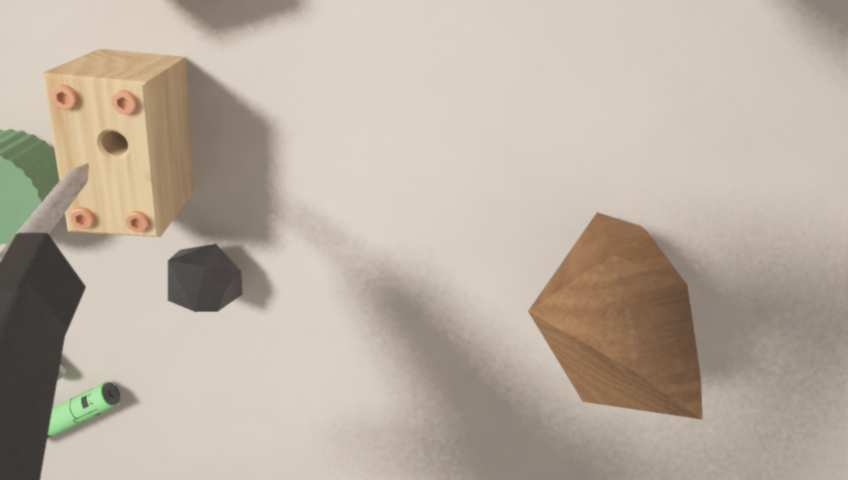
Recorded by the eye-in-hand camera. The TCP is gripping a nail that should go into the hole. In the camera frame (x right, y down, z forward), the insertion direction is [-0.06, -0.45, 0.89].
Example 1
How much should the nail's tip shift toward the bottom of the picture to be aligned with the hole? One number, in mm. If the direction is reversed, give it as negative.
-1

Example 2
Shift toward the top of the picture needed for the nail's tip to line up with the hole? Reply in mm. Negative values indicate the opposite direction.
+1

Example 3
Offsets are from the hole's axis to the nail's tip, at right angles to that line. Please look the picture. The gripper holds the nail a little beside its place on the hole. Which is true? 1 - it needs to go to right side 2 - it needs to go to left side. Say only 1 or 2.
1

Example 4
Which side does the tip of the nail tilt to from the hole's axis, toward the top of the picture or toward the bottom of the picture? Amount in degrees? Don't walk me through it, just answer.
Up, 6 deg

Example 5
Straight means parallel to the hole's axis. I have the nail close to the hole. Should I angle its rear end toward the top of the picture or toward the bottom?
Top

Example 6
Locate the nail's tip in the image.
(87, 164)

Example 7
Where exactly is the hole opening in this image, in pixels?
(113, 144)

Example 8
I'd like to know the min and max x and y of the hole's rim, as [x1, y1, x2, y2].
[100, 132, 127, 156]

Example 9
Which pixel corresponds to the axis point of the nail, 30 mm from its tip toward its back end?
(39, 225)

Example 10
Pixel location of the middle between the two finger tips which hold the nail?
(21, 260)

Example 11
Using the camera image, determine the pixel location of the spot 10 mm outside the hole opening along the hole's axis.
(98, 156)

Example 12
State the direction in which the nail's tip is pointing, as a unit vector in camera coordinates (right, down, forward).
[-0.11, -0.54, 0.84]

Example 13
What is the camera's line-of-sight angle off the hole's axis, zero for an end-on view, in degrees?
28 deg

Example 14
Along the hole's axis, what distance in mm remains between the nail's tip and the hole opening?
13 mm

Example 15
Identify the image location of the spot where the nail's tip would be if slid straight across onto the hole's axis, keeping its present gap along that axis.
(94, 160)

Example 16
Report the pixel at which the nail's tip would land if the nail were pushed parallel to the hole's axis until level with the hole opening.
(107, 148)

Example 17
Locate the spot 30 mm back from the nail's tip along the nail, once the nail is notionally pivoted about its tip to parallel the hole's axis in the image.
(27, 212)
